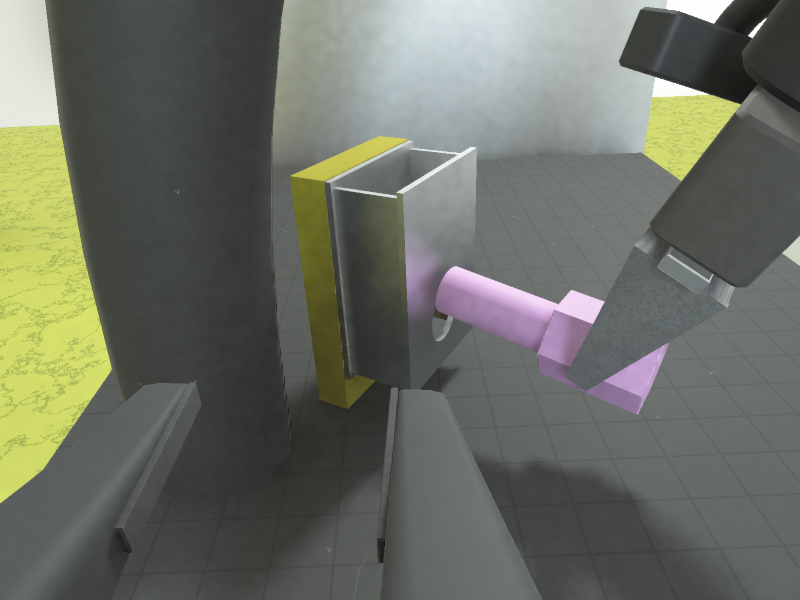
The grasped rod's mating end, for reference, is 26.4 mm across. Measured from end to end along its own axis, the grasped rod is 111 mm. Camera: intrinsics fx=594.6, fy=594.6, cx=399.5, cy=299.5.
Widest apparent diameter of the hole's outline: 52 px
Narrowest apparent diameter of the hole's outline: 20 px
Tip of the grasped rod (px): (448, 289)
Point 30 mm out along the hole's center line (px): (493, 327)

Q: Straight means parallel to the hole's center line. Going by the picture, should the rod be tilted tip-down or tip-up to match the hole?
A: tip-down
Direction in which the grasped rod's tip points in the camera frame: [-0.82, -0.35, 0.45]
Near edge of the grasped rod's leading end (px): (439, 286)

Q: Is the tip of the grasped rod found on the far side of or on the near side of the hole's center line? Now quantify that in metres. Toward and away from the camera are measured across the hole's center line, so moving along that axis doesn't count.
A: Near side, 0.011 m

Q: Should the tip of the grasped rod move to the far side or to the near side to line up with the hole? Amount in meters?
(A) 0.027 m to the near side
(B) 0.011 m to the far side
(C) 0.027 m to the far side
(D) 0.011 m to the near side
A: B
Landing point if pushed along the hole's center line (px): (442, 288)
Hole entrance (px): (443, 315)
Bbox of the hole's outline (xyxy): [432, 290, 454, 340]

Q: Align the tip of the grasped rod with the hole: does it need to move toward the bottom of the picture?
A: Yes

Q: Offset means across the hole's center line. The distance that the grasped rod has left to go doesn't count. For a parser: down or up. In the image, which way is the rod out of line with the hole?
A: up
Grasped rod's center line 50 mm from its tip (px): (533, 322)
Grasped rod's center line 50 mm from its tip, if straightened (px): (537, 309)
